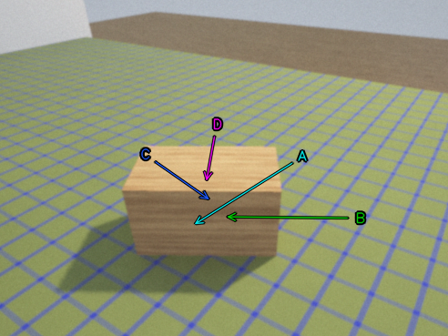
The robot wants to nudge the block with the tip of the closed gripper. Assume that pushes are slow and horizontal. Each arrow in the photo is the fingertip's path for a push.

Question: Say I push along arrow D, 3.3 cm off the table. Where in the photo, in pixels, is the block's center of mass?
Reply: [208, 199]

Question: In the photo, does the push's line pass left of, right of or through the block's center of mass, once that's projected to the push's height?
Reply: Through it

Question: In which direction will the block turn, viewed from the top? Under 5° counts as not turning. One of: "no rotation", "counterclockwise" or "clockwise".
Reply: no rotation
